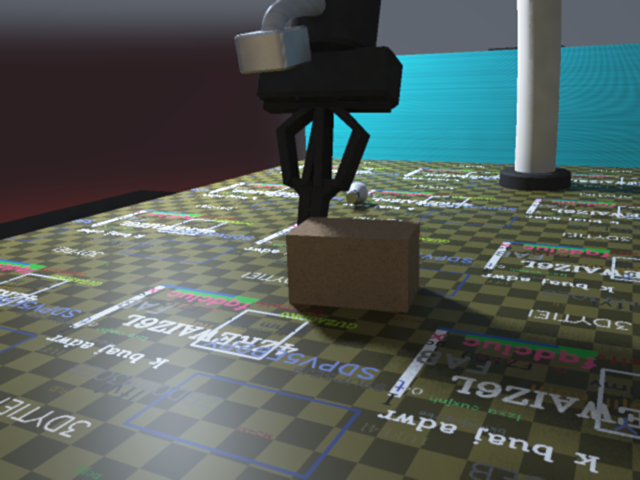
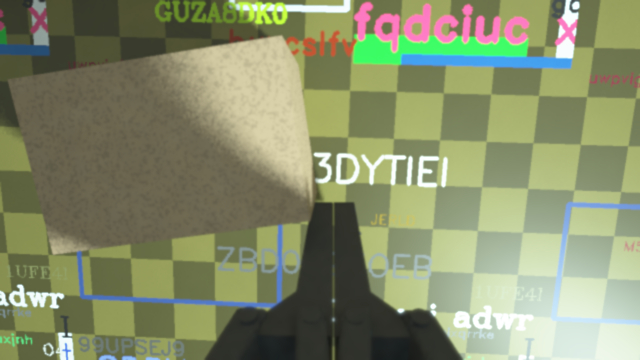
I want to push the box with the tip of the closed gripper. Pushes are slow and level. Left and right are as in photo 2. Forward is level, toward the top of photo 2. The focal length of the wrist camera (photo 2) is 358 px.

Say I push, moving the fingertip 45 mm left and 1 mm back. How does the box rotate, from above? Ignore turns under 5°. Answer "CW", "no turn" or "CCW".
no turn

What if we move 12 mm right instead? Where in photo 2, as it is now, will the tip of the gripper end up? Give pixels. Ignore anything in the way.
[365, 218]
